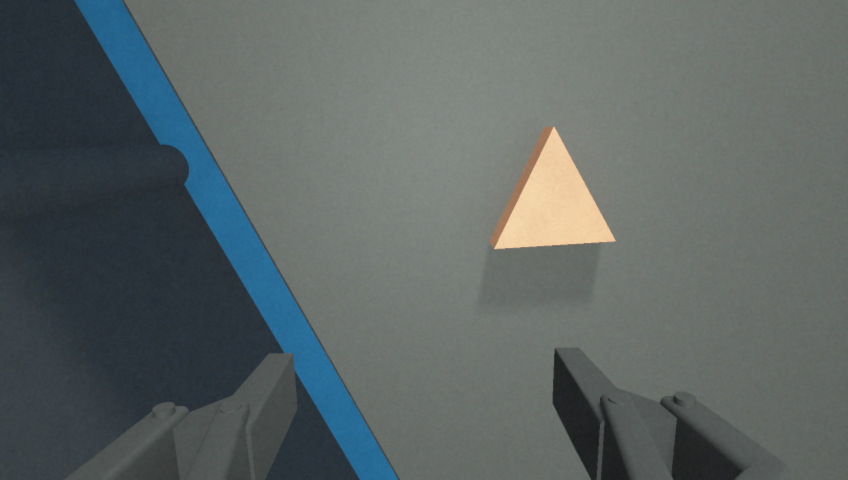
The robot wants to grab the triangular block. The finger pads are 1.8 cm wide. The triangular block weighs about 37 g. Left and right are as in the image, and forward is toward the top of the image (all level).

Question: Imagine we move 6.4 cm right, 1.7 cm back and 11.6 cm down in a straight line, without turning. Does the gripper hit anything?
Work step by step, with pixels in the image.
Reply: Path of the gripper's tip: (424, 379) to (541, 303)
Height above the table: 14.4 cm to 2.8 cm
Nothing is in the way.
Answer: No
